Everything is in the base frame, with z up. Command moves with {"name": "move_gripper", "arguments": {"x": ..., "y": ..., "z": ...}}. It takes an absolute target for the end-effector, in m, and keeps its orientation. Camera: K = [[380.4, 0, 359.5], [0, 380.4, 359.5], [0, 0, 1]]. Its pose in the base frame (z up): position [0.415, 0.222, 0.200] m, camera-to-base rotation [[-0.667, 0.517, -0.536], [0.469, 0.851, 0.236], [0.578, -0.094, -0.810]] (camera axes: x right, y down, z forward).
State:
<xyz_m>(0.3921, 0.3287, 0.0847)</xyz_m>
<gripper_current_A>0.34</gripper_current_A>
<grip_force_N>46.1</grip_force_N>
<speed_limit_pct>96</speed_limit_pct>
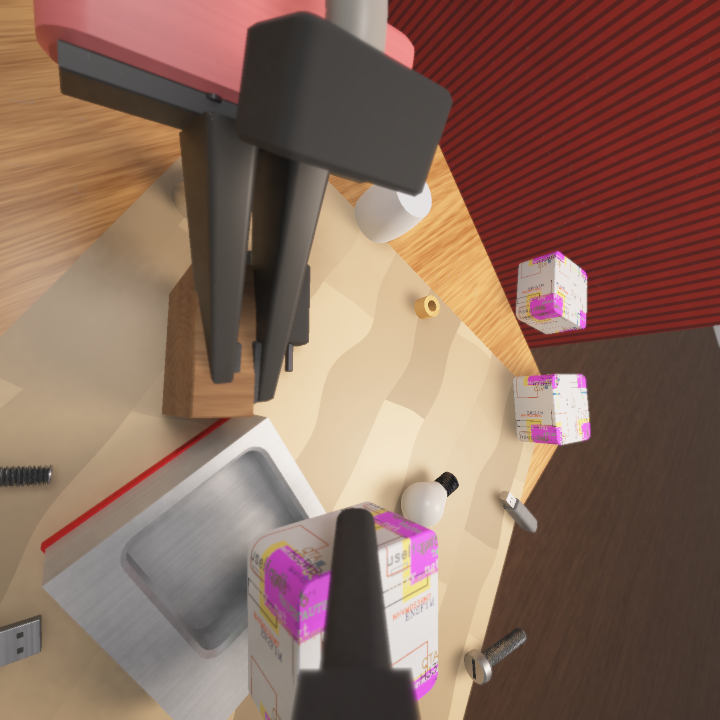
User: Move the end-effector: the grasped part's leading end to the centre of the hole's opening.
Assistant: {"name": "move_gripper", "arguments": {"x": 0.4052, "y": 0.3027, "z": 0.0609}}
